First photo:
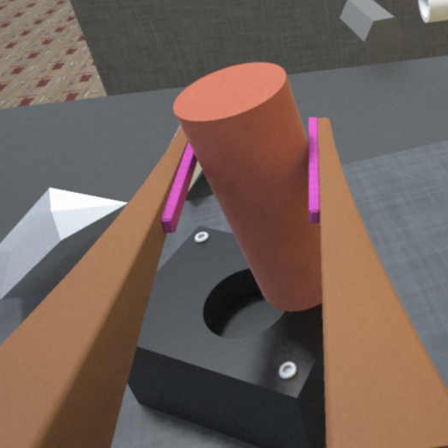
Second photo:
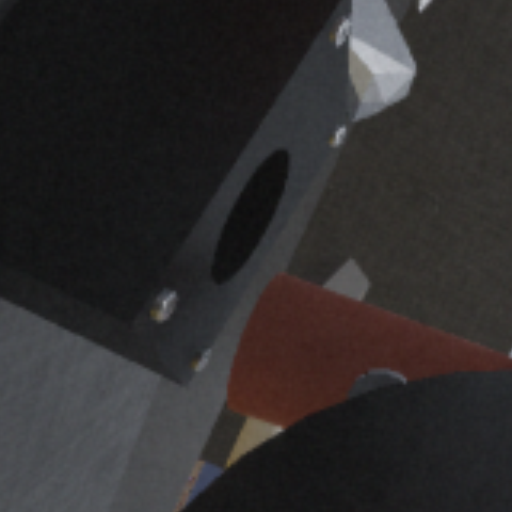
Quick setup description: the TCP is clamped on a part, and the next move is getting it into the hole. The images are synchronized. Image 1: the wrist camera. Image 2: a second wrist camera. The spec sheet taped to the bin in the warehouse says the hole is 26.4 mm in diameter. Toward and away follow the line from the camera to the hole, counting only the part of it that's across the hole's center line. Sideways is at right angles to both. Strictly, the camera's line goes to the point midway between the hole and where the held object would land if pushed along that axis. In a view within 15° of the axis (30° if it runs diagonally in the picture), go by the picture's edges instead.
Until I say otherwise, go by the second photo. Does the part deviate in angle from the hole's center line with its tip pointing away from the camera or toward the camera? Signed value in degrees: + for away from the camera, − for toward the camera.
+2

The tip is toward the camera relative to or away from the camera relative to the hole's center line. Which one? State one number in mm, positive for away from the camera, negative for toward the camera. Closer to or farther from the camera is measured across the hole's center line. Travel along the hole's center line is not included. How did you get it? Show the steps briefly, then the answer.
The second photo: tip at (258, 341), hole at (252, 217)
The first photo: tip at (304, 273), hole at (247, 300)
Let g be the gap along the axis, d the offset away from the second photo's camera, and s the offset downward in the second photo
s ≈ 19.0 mm
In the second photo it looks 10.3 mm out along the axis: 0.97 g + 0.25 d - 0.02 s = 10.3
In the first photo it looks 17.6 mm across the axis (right is positive): 0.51 d + 0.86 s = 17.6
Solving: g = 10.4 mm, d = 2.5 mm
Final answer: +2.5

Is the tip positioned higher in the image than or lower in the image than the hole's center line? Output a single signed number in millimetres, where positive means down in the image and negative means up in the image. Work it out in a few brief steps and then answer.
Tip at (258, 341), hole at (252, 217)
Gap along the axis ≈ 10.3 mm
Pushed straight in, it lands at (204, 314)
Its miss has a component of 108.1 px down in the image
Scale that way ≈ 5.69 px/mm
Offset = 108.1 / 5.69 = 19.0 mm
Final answer: +19.0

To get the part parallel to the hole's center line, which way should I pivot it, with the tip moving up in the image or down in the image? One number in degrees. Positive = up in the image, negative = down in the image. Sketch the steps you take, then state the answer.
Tip at (258, 341)
10 mm back along its center line: (312, 360)
If it were straight, that would be at (310, 367)
The difference has a component of 7.1 px up in the image
At about 5.57 px/mm, that's 7.1 / 5.57 = 1.3 mm
Its back end leans asin(1.3 / 10) = 7° that way, so its tip points down in the image
Final answer: +7
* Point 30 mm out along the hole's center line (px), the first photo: (226, 229)
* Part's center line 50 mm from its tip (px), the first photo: (250, 139)
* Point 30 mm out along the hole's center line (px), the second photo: (406, 298)
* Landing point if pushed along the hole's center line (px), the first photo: (309, 296)
